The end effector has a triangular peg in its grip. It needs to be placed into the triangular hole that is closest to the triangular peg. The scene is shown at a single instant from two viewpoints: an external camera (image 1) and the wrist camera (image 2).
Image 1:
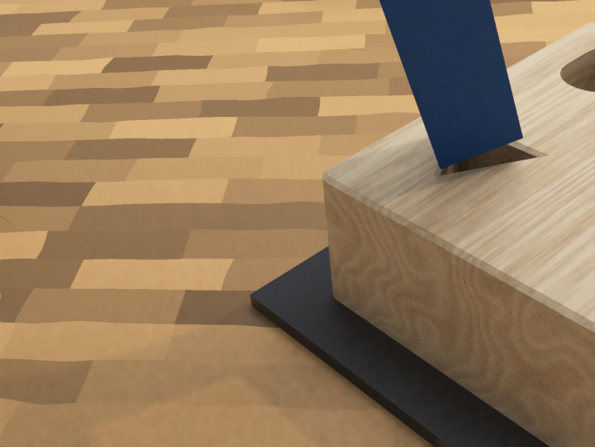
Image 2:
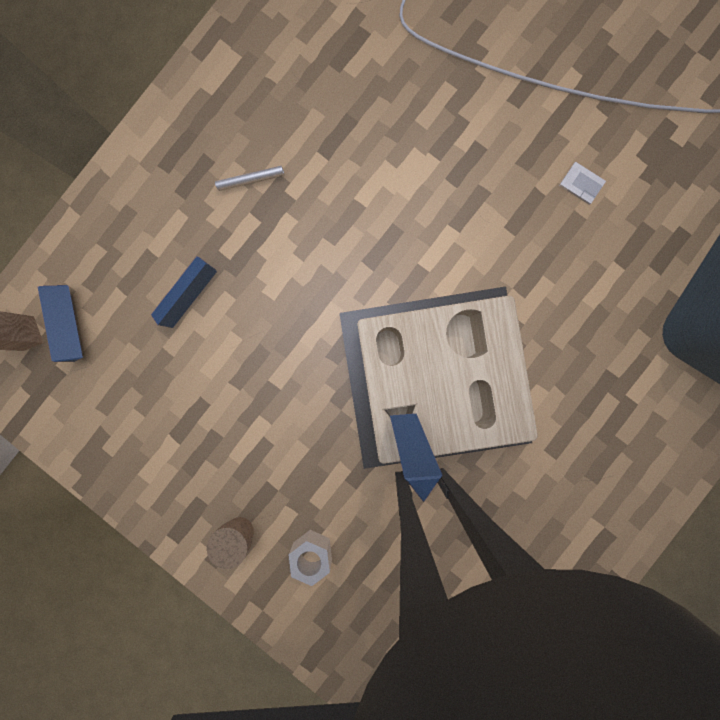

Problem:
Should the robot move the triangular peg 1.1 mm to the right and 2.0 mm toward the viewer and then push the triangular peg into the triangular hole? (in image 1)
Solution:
No. That move goes the wrong way. Tilt the triangular peg's back end 13° to the right and 15° away from the viewer, pivoting on its leading end. Twist it 4° anticlockwise, as seen from its back end. Move the triangular peg 1.1 mm to the right and 2.0 mm away from the viewer. Then guide it straight in.
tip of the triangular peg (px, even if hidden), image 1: (475, 140)
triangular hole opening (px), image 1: (479, 148)
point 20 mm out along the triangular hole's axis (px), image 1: (482, 71)
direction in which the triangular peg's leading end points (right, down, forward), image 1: [0.36, 0.60, 0.71]
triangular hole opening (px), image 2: (401, 416)
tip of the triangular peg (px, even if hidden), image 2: (403, 420)
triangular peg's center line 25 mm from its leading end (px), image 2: (409, 440)
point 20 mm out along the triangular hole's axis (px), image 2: (405, 422)
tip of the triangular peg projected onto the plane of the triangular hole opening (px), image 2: (402, 419)
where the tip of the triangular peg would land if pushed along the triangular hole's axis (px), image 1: (474, 152)
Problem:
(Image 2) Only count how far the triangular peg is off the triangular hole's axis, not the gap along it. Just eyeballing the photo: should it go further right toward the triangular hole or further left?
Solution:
It should go further left.
